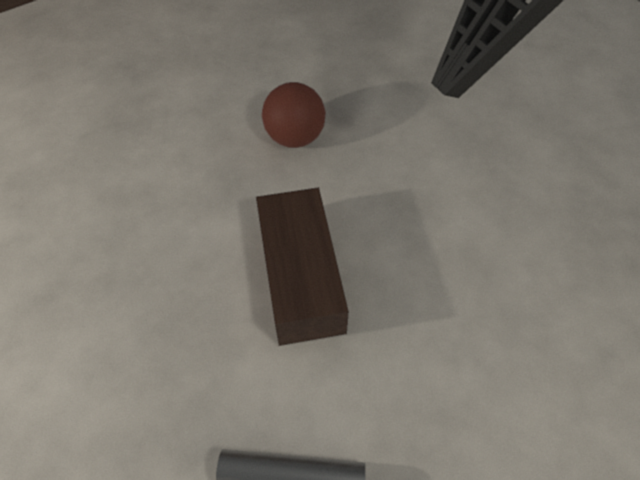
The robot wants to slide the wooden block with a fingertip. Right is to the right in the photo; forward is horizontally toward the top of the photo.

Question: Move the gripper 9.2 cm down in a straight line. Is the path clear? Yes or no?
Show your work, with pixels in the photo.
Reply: Path of the gripper's tip: (444, 90) to (421, 189)
Height above the table: 13.5 cm to 4.3 cm
Nothing is in the way.
Answer: Yes
